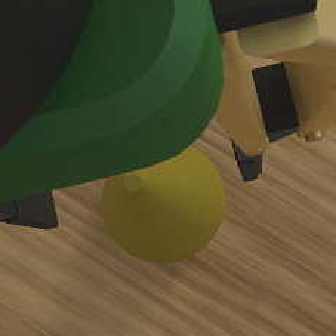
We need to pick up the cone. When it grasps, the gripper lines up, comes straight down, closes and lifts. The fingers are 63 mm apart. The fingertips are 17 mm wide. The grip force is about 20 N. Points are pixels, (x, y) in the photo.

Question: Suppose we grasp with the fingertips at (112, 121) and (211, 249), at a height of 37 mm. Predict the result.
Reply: It's held firmly, and lifts cleanly.
